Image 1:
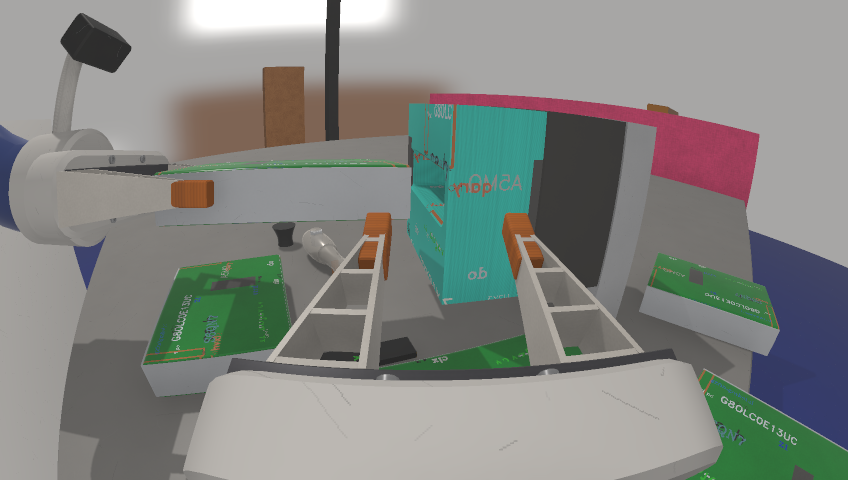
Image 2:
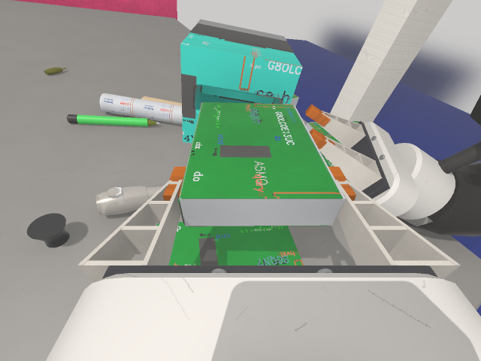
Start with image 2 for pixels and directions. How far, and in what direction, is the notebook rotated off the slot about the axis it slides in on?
7 degrees counterclockwise
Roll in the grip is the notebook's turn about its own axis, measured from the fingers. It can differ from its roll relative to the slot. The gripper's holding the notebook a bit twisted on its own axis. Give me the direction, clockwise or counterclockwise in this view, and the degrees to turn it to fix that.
Counterclockwise, 2°
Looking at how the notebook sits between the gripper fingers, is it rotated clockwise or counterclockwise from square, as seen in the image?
Clockwise
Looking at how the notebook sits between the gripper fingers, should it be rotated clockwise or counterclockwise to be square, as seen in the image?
Counterclockwise
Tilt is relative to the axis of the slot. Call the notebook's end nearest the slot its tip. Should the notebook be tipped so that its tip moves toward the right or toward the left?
Its tip should move toward the right.
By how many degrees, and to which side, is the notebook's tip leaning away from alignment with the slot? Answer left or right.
3 degrees, left
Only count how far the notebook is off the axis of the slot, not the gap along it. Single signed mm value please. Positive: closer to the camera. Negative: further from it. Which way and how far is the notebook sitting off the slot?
-1.1
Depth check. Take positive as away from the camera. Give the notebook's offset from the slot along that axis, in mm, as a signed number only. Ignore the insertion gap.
+1.1
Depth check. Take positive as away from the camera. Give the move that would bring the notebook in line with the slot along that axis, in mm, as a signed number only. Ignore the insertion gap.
-1.1
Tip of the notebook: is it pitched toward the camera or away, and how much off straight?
Away, 2°
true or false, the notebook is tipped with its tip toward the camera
false
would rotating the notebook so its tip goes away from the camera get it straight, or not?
no
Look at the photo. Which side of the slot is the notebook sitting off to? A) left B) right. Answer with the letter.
B
